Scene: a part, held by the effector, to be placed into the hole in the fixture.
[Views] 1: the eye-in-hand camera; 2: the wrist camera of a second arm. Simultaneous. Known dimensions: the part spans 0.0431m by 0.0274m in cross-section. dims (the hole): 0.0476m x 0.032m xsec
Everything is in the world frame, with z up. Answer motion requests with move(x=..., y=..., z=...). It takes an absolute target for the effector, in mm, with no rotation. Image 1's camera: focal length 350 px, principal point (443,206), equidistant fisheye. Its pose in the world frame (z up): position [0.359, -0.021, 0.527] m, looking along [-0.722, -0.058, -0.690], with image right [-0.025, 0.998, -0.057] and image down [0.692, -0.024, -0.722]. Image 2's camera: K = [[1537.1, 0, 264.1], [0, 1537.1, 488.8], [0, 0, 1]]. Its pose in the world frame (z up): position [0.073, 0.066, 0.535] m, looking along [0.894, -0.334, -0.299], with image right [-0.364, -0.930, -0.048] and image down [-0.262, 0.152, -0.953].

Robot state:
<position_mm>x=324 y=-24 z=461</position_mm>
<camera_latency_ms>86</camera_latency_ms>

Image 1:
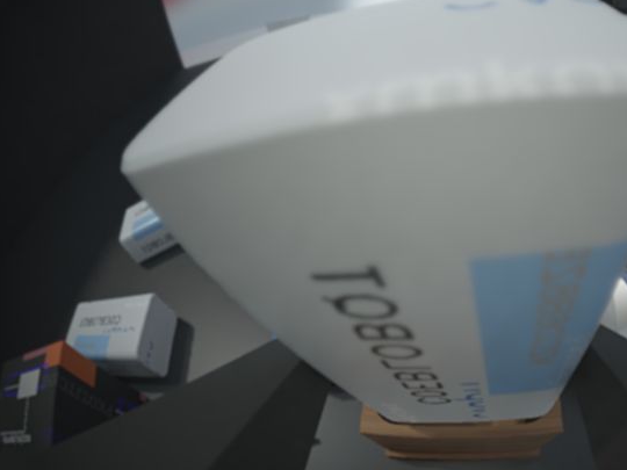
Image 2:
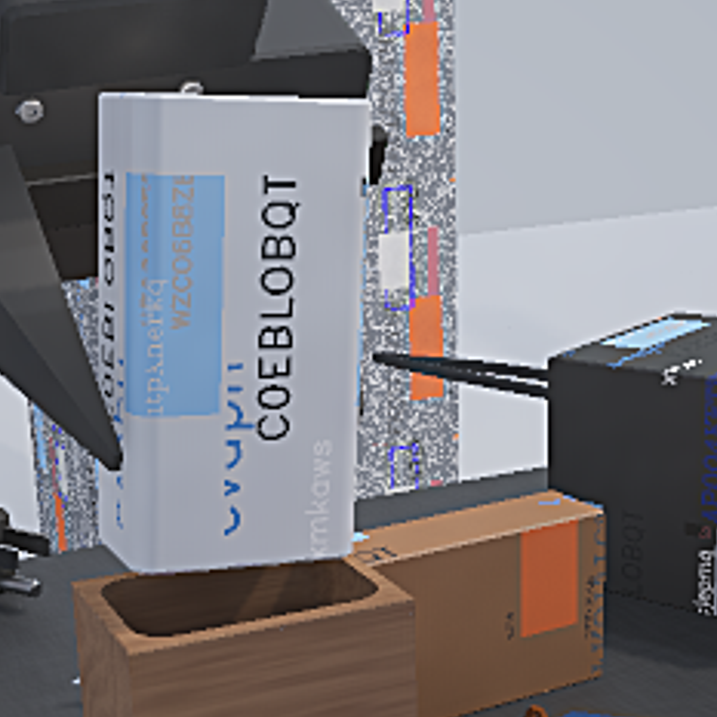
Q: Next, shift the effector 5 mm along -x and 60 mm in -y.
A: move(x=319, y=-84, z=461)
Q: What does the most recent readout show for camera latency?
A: 86 ms
